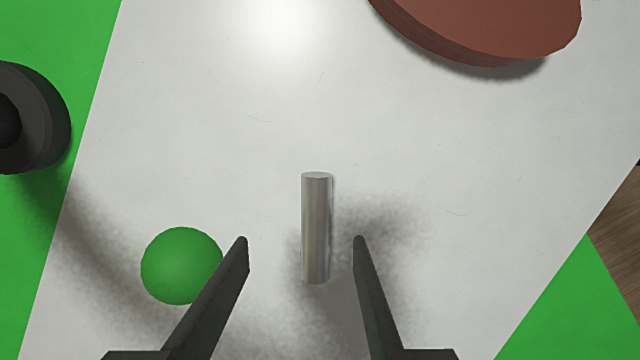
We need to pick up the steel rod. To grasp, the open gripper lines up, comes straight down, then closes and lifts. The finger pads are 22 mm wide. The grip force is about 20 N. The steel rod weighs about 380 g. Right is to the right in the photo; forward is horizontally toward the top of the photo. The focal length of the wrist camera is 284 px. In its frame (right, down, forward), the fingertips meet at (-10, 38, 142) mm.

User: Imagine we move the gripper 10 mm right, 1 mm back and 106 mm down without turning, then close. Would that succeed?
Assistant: Yes
